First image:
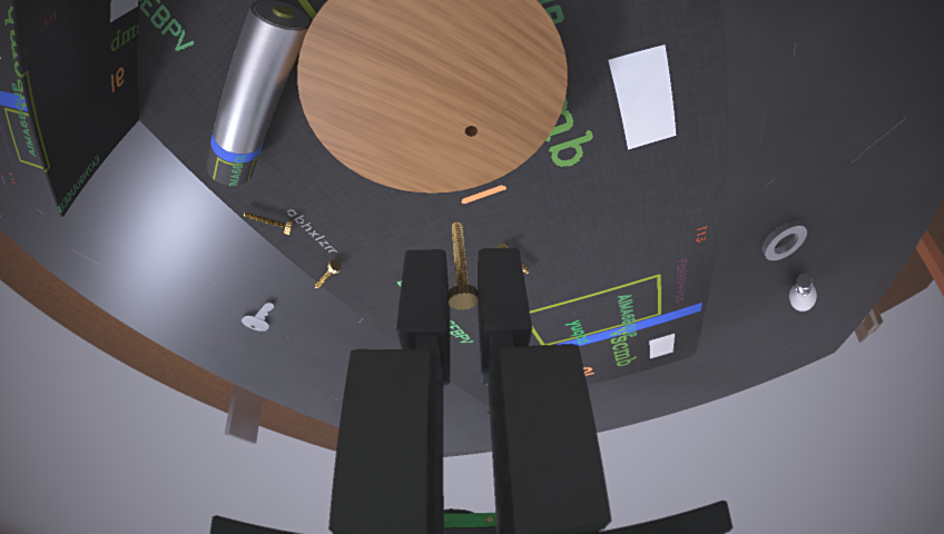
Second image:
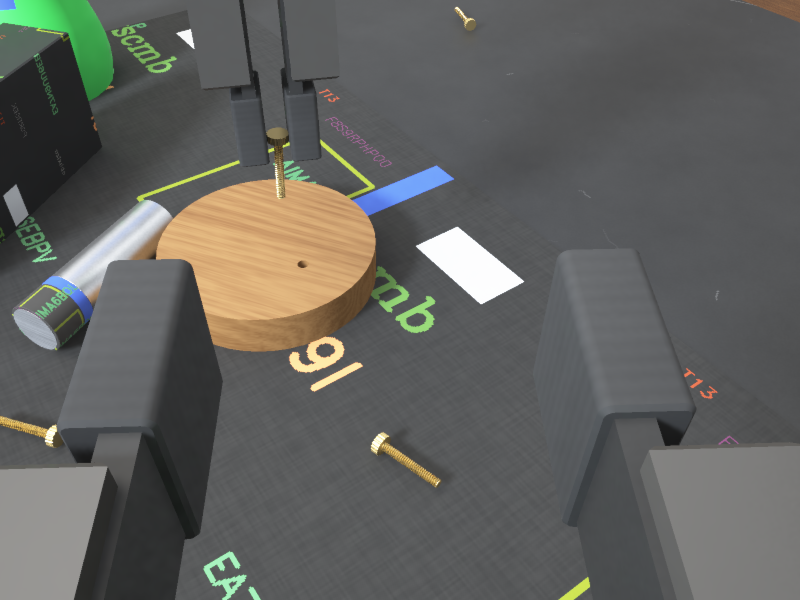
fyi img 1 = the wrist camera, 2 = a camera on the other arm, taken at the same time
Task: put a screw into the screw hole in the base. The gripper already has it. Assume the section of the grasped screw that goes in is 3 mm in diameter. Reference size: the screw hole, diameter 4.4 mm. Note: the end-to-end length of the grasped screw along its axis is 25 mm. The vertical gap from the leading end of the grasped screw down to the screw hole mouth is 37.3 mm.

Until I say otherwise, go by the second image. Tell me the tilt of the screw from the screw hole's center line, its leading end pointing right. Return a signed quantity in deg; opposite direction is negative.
-3
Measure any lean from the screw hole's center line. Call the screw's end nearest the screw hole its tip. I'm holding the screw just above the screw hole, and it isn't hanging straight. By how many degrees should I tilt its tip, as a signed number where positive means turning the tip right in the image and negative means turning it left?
3°
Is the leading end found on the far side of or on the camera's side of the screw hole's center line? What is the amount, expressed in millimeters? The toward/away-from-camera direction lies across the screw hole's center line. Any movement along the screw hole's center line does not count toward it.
6.8 mm to the camera's side
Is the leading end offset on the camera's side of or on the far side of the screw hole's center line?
Camera's side
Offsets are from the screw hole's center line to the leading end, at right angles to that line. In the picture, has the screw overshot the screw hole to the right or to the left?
It has overshot to the left.
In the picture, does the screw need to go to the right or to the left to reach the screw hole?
It needs to go to the right.
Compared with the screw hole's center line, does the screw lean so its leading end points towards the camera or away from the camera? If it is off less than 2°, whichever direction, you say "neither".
neither
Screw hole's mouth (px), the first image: (471, 131)
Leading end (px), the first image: (456, 225)
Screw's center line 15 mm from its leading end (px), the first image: (460, 268)
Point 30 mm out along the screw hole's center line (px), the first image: (475, 189)
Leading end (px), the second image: (281, 196)
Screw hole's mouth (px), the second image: (303, 264)
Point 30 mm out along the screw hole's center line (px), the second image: (296, 200)
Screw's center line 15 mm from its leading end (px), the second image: (279, 159)
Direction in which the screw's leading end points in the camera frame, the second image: [-0.05, 0.73, 0.68]
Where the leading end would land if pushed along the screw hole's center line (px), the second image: (290, 277)
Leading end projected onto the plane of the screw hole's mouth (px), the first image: (455, 147)
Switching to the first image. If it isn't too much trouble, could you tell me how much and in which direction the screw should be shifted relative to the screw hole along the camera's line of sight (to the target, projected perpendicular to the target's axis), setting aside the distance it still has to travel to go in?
6.5 mm toward the camera
